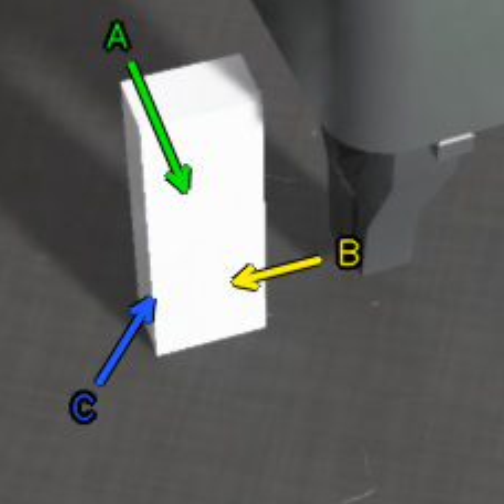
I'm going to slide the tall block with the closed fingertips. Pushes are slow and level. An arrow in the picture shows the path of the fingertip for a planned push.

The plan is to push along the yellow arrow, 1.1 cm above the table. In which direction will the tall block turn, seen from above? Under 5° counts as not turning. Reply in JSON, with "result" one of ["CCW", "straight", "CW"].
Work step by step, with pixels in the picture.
The push goes from [318, 260] to [236, 281].
In the picture, it goes mostly left.
The center of mass is at [197, 211]. Projected to the push's height, it's at [200, 290].
The push's line passes through the center of mass.
Pushing left, through the center of mass, slides it with almost no turn.
Answer: {"result": "straight"}
